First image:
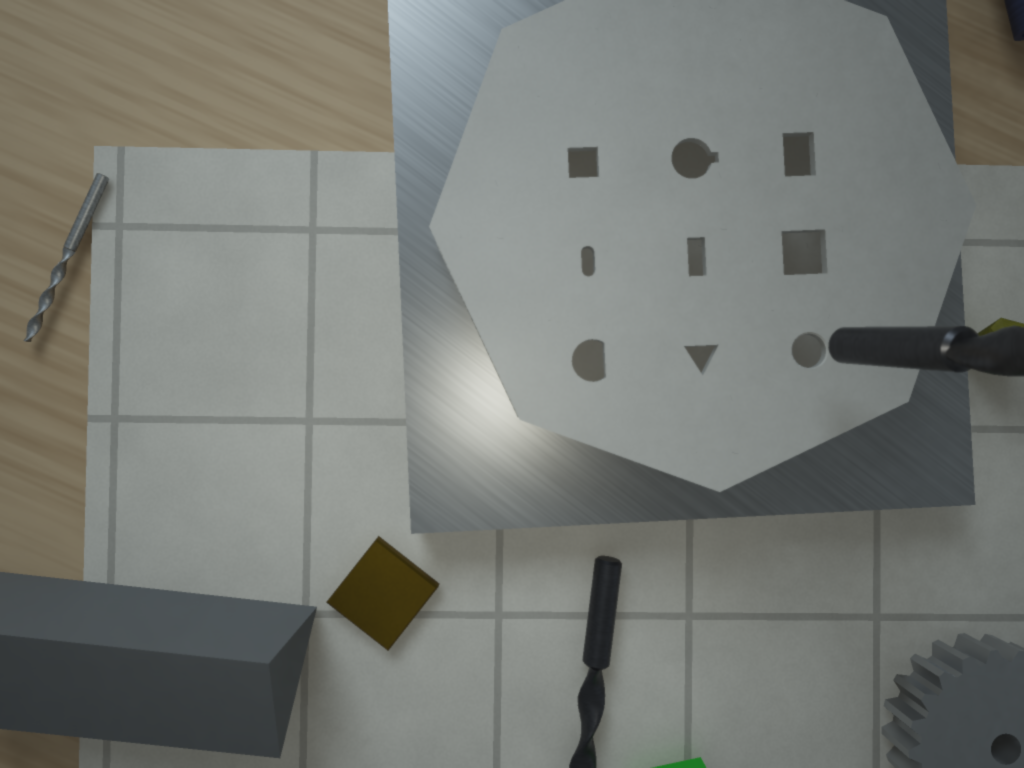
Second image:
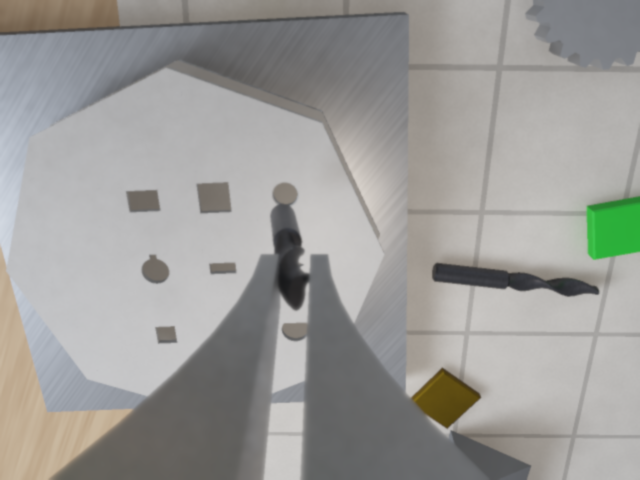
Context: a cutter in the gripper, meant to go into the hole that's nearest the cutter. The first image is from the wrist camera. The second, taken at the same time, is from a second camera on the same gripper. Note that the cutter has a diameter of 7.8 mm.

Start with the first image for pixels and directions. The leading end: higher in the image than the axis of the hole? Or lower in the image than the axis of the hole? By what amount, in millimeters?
0.2 mm higher
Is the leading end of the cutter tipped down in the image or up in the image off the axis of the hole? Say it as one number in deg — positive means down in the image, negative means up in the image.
-6.8
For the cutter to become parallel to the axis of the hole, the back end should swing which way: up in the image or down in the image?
Up
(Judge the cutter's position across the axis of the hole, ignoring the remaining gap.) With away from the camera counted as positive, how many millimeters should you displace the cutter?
1.1 mm
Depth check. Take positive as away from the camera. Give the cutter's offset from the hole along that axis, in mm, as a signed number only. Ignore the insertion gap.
-1.1
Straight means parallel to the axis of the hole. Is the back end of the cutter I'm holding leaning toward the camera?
No.
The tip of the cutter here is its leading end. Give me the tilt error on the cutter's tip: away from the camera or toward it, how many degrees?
Toward the camera, 6.4°
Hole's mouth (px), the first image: (809,350)
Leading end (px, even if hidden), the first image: (842,345)
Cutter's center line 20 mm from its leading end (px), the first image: (917,347)
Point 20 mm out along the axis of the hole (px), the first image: (858,343)
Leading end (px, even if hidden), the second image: (282,215)
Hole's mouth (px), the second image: (285,194)
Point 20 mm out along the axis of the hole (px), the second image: (282,217)
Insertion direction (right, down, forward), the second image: [0.00, -0.40, 0.92]
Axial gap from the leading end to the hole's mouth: 15.9 mm
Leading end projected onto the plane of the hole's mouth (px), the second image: (285,197)
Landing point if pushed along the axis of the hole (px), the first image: (805,350)
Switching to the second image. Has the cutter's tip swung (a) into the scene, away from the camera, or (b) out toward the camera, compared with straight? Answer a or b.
a
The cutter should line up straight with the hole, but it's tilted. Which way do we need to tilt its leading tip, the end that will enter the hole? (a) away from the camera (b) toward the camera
b
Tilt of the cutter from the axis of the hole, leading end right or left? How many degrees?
4.6° left
